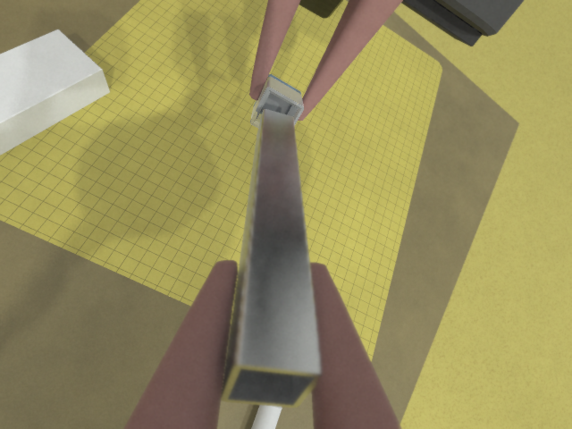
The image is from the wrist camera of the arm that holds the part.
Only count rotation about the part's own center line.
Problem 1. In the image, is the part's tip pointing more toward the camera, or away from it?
away

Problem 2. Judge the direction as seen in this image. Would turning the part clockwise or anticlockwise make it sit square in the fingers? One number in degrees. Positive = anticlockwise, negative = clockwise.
13.2

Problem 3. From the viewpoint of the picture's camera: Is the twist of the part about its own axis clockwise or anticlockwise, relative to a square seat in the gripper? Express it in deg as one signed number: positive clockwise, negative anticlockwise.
13.2

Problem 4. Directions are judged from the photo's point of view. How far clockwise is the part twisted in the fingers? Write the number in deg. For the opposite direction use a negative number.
13.2

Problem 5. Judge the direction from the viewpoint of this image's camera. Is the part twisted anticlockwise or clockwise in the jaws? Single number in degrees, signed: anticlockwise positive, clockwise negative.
-13.2
